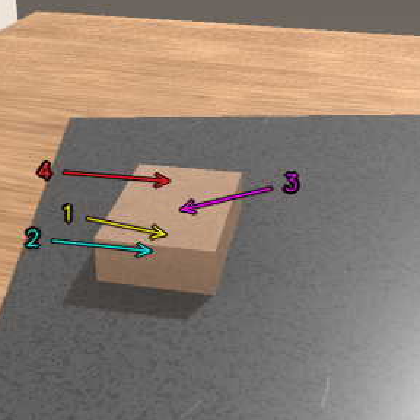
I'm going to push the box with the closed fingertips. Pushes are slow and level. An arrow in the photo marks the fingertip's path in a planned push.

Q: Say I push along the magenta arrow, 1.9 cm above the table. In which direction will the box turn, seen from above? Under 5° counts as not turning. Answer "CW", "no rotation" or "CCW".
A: CCW
